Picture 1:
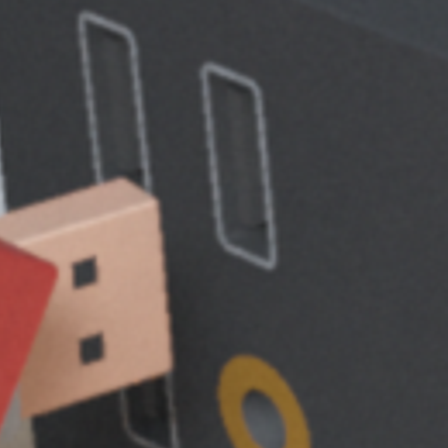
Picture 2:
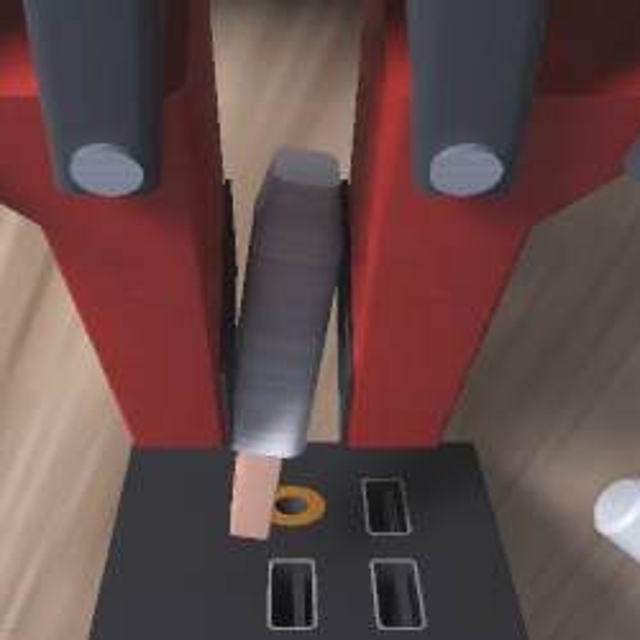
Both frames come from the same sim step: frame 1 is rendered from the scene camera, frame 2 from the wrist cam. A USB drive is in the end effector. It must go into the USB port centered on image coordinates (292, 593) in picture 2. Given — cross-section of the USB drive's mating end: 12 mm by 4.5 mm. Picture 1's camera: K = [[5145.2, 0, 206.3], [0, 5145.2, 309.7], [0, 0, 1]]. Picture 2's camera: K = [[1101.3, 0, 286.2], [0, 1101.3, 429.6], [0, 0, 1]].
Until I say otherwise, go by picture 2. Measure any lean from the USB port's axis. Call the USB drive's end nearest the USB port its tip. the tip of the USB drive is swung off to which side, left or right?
left

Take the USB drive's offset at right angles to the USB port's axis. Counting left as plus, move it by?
-4.9 mm

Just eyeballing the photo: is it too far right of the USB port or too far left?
It's too far left.

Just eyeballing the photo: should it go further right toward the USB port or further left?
It should go further right.

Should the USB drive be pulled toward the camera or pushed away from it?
pulled

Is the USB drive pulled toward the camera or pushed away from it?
pushed
